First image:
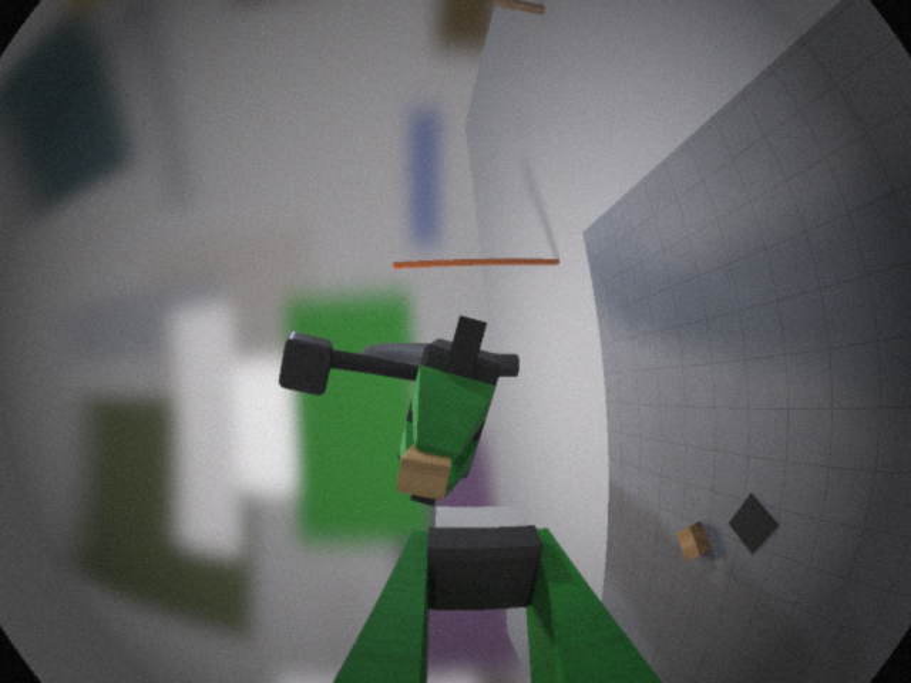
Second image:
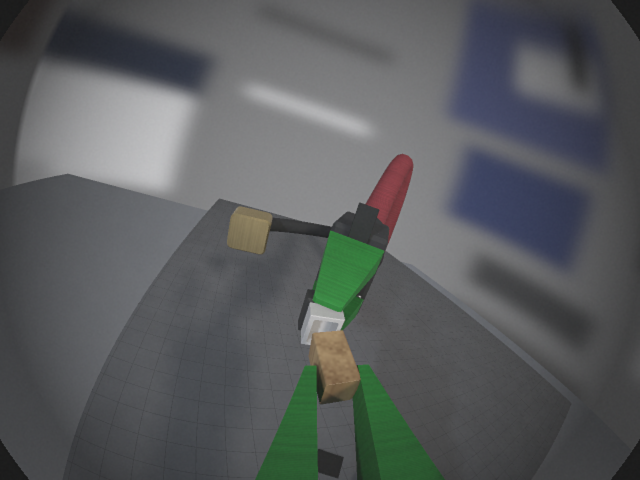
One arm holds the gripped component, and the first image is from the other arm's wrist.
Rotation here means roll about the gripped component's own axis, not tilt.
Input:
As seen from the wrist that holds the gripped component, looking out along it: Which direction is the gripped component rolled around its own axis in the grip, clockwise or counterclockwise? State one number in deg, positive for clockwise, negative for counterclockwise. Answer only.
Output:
5.6
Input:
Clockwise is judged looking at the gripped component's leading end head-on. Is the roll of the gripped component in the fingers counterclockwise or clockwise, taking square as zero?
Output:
Counterclockwise
